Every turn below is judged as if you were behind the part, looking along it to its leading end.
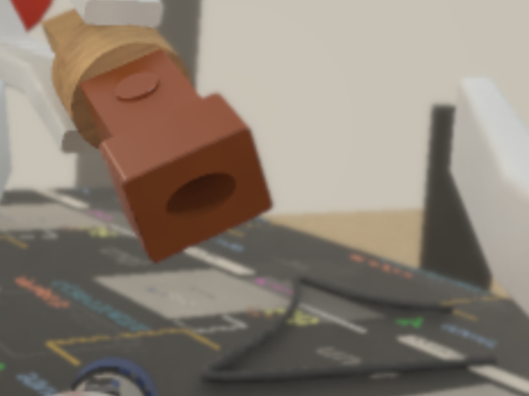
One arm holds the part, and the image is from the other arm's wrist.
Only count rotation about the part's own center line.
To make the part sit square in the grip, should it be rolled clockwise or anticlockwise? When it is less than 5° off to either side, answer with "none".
anticlockwise
